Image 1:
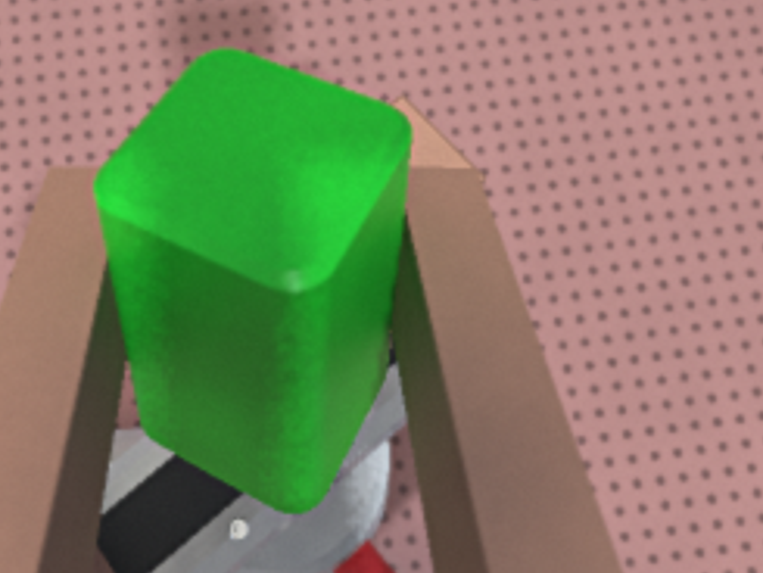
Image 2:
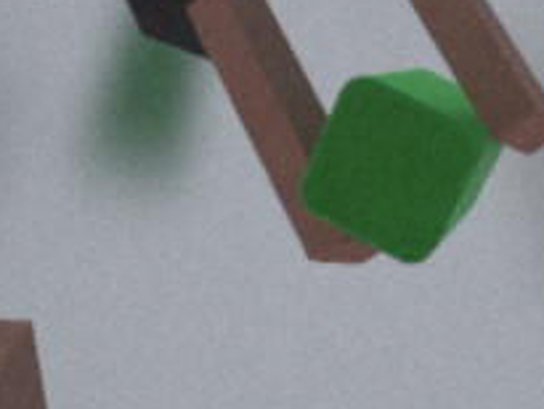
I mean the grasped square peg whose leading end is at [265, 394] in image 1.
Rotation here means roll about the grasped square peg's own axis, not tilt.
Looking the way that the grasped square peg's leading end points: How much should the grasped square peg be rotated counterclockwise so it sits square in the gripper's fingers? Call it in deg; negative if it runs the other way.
29

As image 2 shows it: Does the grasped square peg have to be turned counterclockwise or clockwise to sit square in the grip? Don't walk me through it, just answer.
Clockwise
